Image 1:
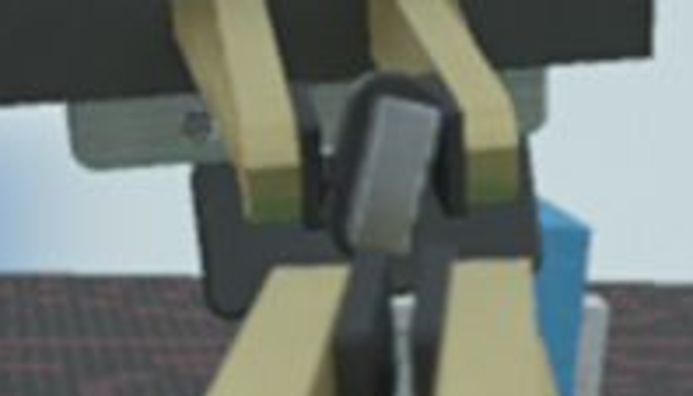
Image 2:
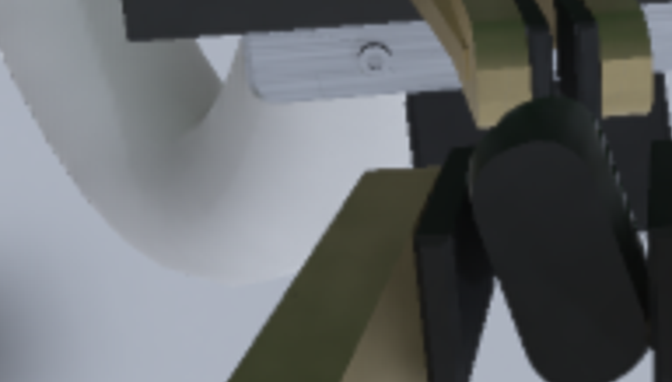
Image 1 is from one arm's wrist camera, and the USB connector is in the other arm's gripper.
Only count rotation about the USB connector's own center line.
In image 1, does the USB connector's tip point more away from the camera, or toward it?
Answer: toward
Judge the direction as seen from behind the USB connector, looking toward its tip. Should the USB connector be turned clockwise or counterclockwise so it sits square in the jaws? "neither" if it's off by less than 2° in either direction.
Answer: clockwise
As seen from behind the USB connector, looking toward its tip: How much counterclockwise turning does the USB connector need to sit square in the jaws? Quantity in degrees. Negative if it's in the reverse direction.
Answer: -18
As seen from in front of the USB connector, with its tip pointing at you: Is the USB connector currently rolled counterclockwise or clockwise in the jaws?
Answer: clockwise
